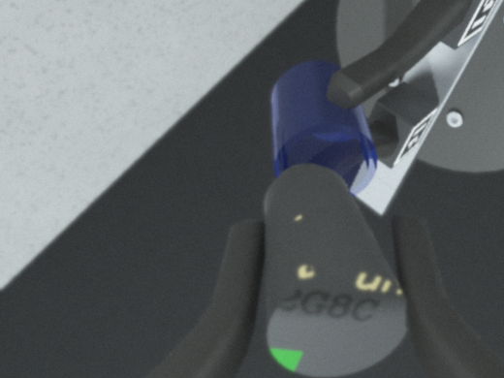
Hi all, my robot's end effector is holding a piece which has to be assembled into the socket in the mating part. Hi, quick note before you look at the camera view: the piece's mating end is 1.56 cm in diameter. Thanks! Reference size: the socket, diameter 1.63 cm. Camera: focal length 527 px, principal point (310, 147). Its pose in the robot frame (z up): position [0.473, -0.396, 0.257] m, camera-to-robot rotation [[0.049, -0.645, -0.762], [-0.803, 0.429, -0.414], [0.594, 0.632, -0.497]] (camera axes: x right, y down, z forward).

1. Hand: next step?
Swing the piece's rear end 5 degrees left and 7 degrees away from the camera, pivoting on its tip. Move the piece 5 mm right and 2 mm toward the camera. Then guide it straight in.

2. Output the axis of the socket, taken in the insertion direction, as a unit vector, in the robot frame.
[-0.22, -0.52, -0.82]

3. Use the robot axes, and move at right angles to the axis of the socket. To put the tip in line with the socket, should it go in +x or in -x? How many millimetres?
3 mm +x

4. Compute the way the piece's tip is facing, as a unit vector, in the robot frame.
[-0.35, -0.44, -0.83]

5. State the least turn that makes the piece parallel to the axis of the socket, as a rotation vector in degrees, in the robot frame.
[-4, -6, 5]

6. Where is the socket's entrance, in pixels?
(326, 166)

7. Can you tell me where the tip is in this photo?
(304, 189)

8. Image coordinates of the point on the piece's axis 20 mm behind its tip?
(322, 261)

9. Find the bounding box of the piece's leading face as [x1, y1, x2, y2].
[273, 163, 334, 214]

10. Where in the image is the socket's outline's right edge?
(369, 160)

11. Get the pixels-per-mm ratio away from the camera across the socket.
4.1

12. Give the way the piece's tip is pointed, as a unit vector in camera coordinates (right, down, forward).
[-0.15, -0.49, 0.86]

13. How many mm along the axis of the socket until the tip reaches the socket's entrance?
3 mm

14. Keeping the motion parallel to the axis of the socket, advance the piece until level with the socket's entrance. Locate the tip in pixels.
(302, 179)
